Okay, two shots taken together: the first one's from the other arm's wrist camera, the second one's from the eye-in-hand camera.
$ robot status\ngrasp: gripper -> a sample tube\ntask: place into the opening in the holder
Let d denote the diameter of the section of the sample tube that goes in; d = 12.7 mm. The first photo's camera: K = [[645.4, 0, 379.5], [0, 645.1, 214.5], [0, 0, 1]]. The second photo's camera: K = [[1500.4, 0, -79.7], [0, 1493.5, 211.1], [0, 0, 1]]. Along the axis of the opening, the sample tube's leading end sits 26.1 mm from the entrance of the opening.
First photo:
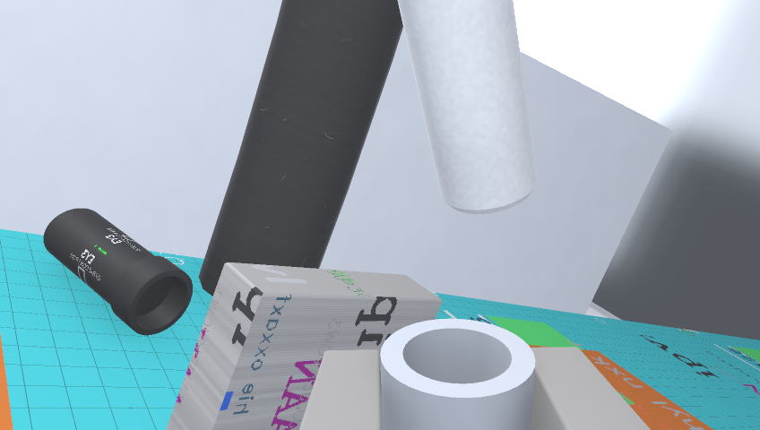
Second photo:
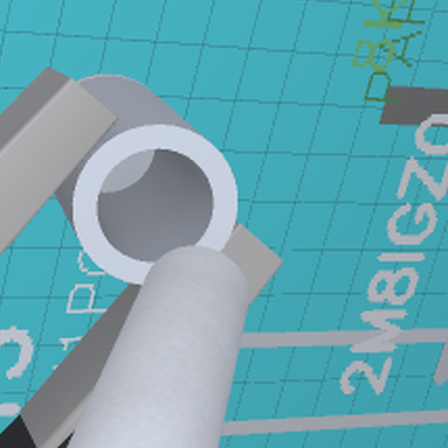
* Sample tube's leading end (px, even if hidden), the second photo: (196, 293)
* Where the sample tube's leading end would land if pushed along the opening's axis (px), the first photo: (482, 365)
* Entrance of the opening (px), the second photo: (155, 206)
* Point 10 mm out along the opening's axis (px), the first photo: (458, 292)
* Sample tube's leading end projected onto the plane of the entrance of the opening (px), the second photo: (156, 238)
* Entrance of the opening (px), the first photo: (456, 353)
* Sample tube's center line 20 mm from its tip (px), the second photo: (179, 345)
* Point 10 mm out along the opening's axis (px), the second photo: (169, 224)
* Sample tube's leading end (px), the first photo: (489, 191)
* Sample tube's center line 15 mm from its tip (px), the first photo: (470, 84)

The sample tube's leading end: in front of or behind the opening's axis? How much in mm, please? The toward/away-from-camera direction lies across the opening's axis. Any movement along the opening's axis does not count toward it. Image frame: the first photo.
In front, 2.8 mm

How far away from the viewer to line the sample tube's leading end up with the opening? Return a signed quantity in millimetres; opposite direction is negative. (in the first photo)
2.8
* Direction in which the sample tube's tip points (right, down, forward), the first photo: [0.24, 0.85, 0.48]

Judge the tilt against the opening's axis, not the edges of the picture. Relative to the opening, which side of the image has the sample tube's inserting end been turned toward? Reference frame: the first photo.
Right

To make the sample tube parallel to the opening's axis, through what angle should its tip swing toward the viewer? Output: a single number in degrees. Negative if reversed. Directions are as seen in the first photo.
13

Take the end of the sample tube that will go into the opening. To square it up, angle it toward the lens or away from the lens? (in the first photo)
Toward the lens
